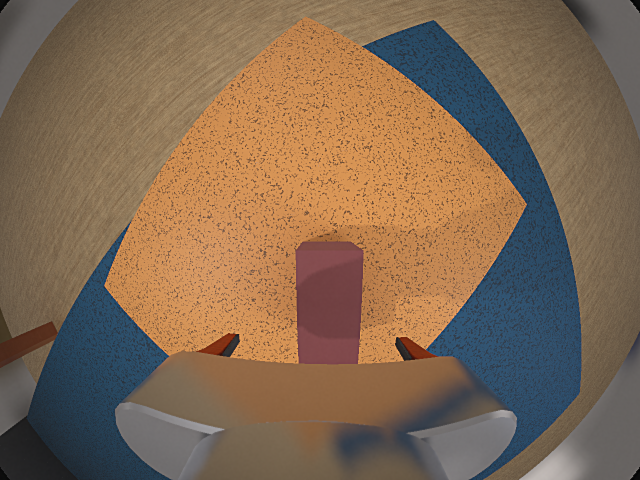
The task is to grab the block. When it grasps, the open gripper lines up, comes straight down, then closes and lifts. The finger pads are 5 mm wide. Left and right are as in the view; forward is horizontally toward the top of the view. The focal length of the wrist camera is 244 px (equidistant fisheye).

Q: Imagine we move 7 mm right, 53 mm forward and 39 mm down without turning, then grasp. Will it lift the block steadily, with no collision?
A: No

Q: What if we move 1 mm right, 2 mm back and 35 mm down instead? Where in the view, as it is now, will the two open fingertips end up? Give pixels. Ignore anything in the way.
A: (256, 317) and (382, 320)

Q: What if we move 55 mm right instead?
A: (340, 341) and (476, 330)

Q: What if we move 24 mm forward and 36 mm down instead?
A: (253, 280) and (382, 283)

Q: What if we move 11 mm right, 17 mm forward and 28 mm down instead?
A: (266, 294) and (401, 296)
